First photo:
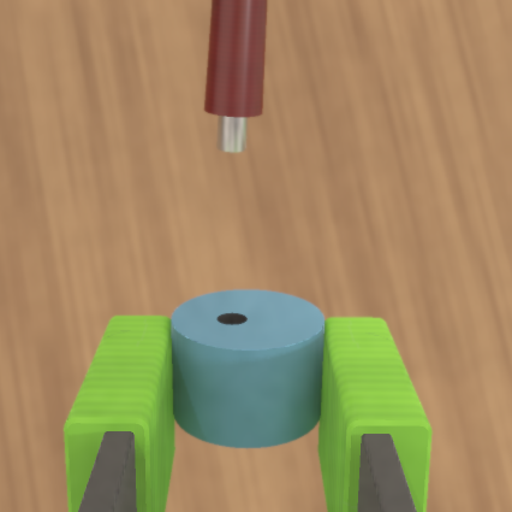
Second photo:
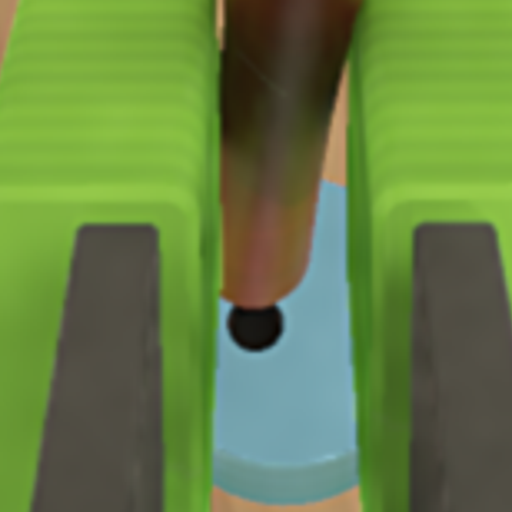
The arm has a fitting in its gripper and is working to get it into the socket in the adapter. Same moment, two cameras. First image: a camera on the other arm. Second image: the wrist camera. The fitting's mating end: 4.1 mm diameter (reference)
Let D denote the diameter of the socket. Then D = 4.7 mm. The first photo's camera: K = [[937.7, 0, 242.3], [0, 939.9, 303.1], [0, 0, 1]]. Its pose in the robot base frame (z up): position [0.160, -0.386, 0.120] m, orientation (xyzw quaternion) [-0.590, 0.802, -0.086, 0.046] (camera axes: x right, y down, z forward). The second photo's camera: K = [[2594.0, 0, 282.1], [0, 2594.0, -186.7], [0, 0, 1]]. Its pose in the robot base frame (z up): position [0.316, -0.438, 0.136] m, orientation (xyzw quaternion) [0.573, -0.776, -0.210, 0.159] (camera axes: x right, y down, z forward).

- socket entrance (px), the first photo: [232, 318]
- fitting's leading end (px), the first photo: [231, 149]
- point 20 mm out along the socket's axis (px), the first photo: [232, 190]
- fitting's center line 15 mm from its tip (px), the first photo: [237, 36]
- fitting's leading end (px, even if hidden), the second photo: [248, 271]
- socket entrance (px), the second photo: [255, 323]
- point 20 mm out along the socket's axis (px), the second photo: [253, 250]
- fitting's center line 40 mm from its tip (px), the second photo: [281, 67]
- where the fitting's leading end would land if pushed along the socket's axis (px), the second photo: [252, 368]
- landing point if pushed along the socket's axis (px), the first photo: [230, 328]
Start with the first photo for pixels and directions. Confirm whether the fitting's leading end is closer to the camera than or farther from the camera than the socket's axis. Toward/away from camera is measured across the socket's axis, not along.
closer
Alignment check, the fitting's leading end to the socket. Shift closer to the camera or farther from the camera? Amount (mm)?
farther, 3.6 mm
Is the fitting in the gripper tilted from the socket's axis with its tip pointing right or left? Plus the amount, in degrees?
left, 3.2 deg
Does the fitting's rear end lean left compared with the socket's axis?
no
